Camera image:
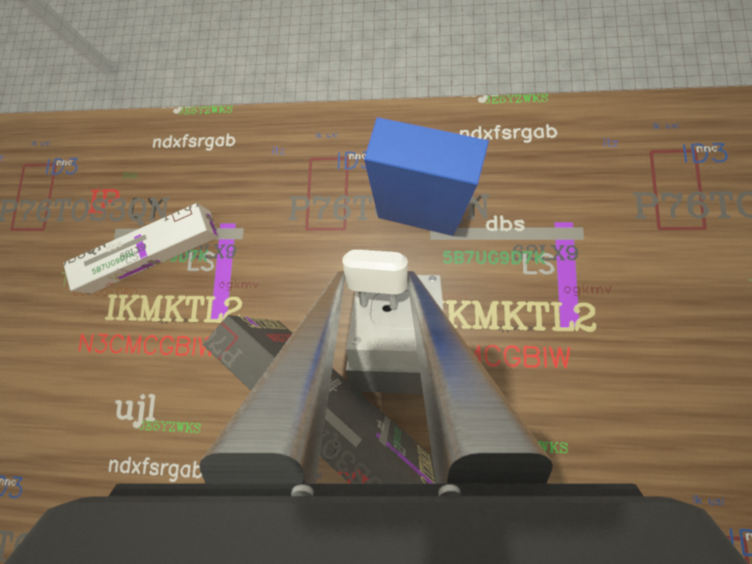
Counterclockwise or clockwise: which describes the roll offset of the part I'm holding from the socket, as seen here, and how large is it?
Clockwise, 6°.
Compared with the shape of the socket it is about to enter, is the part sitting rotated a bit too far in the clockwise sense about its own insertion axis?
Yes
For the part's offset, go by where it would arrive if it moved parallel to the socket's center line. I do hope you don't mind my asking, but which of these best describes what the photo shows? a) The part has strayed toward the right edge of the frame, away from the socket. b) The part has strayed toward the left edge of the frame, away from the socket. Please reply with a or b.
b
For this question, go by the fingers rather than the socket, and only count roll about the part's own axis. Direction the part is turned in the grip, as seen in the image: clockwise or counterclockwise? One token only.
clockwise
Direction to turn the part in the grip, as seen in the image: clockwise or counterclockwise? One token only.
counterclockwise
